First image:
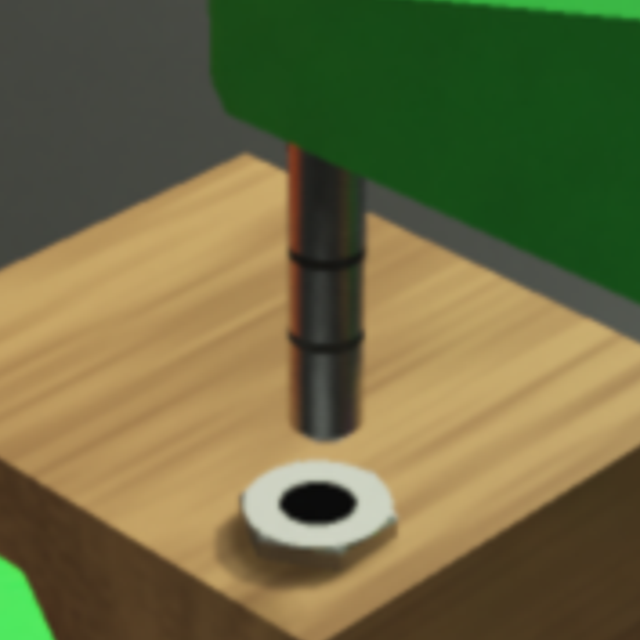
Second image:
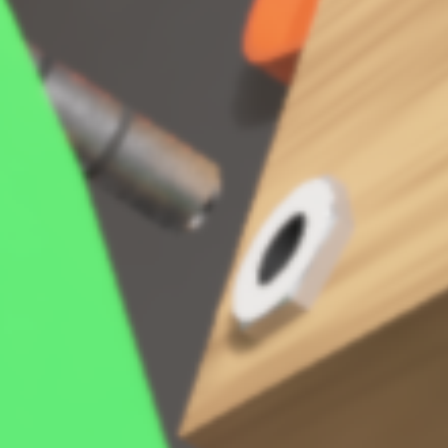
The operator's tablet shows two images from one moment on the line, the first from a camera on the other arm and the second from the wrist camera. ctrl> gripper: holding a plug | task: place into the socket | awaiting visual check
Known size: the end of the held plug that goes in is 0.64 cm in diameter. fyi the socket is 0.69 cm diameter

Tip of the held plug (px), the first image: [325, 429]
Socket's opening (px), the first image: [317, 503]
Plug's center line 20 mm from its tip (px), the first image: [326, 211]
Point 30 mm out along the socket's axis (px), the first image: [318, 185]
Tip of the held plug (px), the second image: [202, 205]
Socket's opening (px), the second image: [281, 249]
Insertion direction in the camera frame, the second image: [0.81, 0.52, 0.26]
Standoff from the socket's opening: 8 mm
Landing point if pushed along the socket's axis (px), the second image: [281, 254]
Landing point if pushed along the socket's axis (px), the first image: [325, 505]
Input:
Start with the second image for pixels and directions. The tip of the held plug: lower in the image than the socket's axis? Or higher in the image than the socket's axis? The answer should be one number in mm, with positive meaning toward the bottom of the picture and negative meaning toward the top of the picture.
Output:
0
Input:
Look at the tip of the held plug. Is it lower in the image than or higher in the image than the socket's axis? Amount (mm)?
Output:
0 mm
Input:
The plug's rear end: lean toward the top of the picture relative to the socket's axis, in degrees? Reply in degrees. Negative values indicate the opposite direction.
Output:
1
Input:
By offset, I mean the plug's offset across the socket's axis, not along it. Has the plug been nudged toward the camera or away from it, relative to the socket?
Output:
Toward it
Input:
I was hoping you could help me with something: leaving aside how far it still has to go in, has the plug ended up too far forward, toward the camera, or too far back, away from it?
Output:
forward
